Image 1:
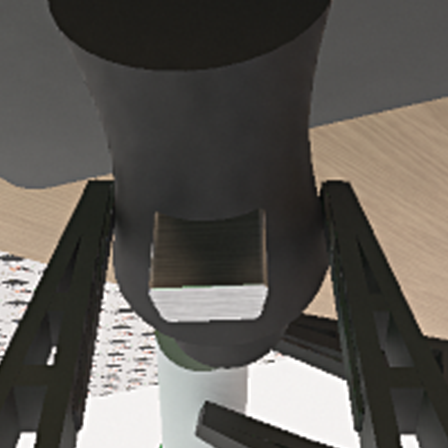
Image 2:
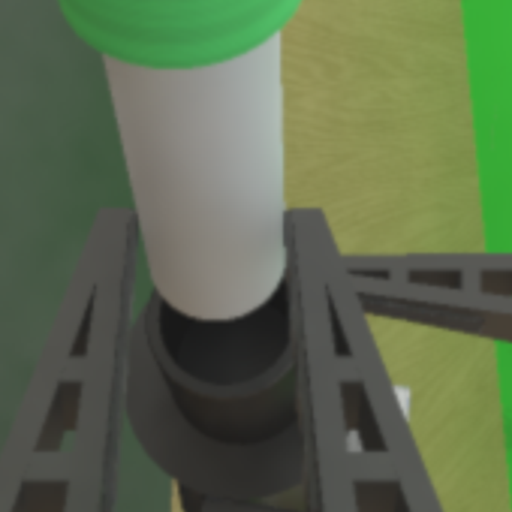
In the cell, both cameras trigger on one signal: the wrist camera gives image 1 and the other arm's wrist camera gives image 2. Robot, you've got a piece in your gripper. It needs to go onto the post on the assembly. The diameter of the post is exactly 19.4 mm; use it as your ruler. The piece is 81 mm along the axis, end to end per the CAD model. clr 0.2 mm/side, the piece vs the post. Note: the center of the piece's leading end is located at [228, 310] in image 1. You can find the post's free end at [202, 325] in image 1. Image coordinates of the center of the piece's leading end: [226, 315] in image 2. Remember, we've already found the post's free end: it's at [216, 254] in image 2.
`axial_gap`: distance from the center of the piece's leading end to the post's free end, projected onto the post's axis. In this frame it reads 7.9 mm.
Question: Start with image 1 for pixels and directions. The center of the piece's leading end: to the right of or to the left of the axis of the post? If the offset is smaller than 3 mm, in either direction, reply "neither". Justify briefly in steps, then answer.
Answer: Leading end at [228, 310], post at [202, 325]
Gap along the axis ≈ 7.9 mm
Pushed straight on, it lands at [227, 334]
Its miss has a component of 25.3 px to the right
Scale that way ≈ 4.98 px/mm
Offset = 25.3 / 4.98 = 5.1 mm
Answer: Right
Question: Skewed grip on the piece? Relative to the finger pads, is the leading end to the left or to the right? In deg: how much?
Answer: Right, 4 degrees
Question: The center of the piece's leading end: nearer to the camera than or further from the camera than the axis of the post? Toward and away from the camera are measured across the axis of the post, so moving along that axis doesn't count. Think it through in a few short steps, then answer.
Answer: Image 1: leading end at [228, 310], post at [202, 325]
Image 2: leading end at [226, 315], post at [216, 254]
Let g be the gap along the axis, d the offset away from image 1's camera, and s the offset to the right in image 1
s ≈ 5.1 mm
In image 1 it looks 2.7 mm out along the axis: 0.55 g + 0.83 d - 0.02 s = 2.7
In image 2 it looks 8.5 mm out along the axis: 0.47 g - 0.25 d + 0.85 s = 8.5
Solving: g = 7.9 mm, d = -1.8 mm
Answer: Nearer
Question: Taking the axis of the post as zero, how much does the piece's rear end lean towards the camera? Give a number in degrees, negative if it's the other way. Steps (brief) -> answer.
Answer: If it were straight, the piece would be seen about 34° from end-on
It's seen about 32° from end-on
Its rear end leans 34 - 32 = 2° nearer to the camera, so its leading end points further from the camera
Answer: 2
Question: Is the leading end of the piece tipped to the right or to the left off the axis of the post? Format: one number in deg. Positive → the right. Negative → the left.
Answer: 4
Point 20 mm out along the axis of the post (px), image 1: [201, 262]
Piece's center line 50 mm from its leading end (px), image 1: [208, 131]
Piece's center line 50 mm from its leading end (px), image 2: [257, 421]
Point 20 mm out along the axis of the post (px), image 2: [224, 317]
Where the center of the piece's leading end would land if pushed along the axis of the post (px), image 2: [223, 289]
